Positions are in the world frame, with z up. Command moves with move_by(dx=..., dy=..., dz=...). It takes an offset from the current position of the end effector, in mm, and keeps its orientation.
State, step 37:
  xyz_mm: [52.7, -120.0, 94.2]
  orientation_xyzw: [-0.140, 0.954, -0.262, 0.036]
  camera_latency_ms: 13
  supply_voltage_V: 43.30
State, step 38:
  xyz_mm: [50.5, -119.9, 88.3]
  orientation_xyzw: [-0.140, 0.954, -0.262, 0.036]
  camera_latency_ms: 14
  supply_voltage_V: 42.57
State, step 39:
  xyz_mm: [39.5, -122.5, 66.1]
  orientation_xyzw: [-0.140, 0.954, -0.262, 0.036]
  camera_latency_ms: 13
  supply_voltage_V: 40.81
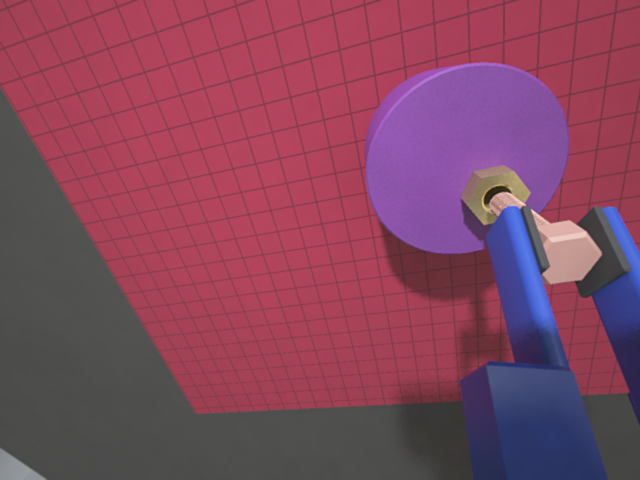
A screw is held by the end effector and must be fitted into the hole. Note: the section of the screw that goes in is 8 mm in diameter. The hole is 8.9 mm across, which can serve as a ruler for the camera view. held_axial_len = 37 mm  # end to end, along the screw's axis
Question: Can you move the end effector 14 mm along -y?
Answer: move_by(dx=0.0, dy=-14.0, dz=0.0)

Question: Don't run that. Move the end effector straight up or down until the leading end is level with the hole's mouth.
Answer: move_by(dx=0.0, dy=0.0, dz=-3.8)

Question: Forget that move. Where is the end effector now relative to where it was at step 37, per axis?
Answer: [-13.2, -2.5, -28.1]

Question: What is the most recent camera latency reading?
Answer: 13 ms
